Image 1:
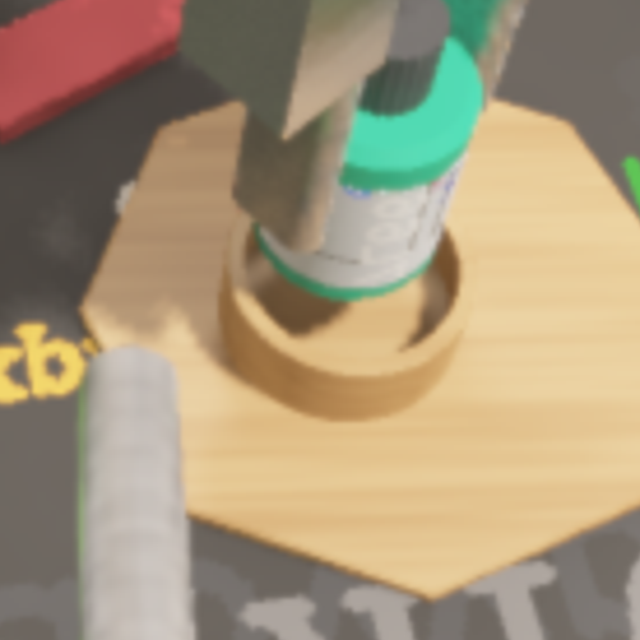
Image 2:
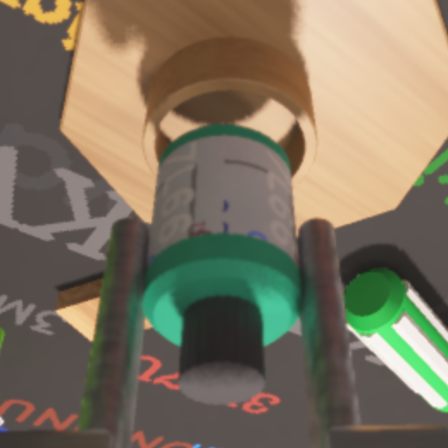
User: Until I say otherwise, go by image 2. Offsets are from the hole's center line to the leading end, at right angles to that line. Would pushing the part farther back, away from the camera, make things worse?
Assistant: No

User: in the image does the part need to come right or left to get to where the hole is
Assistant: right
